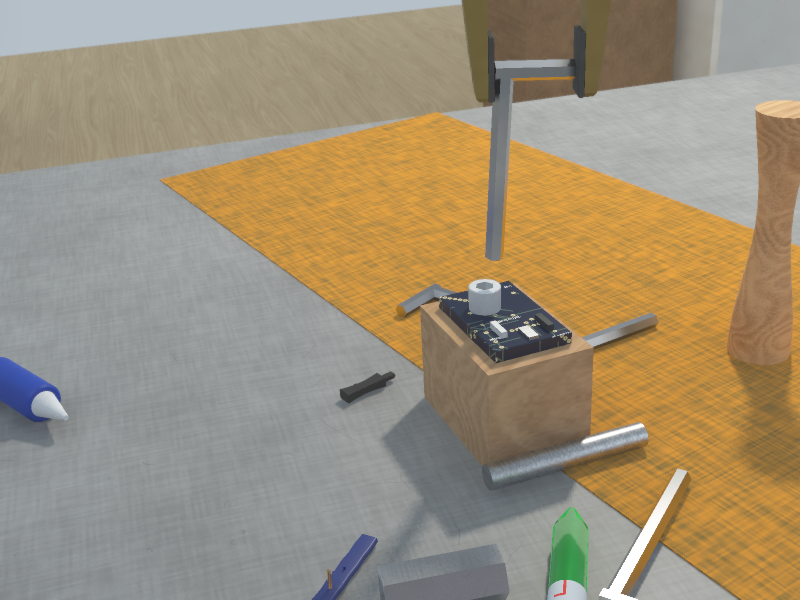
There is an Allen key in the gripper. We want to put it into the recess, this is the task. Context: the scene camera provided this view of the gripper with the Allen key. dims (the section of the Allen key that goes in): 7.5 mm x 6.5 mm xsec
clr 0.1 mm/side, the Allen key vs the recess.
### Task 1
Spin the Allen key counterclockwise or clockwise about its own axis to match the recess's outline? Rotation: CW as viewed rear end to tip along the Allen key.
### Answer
Counterclockwise
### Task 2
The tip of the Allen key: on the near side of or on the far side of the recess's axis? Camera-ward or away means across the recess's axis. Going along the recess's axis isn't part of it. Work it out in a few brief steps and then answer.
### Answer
Tip at (494, 257), recess at (484, 285)
Gap along the axis ≈ 11.5 mm
Pushed straight in, it lands at (494, 283)
Its miss has a component of 2.1 px to the far side
Scale that way ≈ 1.09 px/mm
Offset = 2.1 / 1.09 = 1.9 mm
Answer: Far side
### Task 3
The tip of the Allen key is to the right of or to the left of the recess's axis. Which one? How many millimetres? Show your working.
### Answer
Tip at (494, 257), recess at (484, 285)
Gap along the axis ≈ 11.5 mm
Pushed straight in, it lands at (494, 283)
Its miss has a component of 9.8 px right
Scale that way ≈ 2.49 px/mm
Offset = 9.8 / 2.49 = 3.9 mm
Answer: Right, 3.9 mm
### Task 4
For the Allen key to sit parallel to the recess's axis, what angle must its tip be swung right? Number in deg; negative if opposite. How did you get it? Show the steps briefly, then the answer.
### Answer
Tip at (494, 257)
50 mm back along its center line: (500, 137)
If it were straight, that would be at (492, 137)
The difference has a component of 7.7 px right
At about 2.67 px/mm, that's 7.7 / 2.67 = 2.9 mm
Its rear end leans asin(2.9 / 50) = 3° that way, so its tip points left
Answer: +3
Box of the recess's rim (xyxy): [476, 281, 493, 289]
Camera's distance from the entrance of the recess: 40.8 cm
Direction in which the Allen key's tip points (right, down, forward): [0.00, 0.89, 0.46]
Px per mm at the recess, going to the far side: 1.1
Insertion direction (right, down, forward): [0.05, 0.89, 0.45]
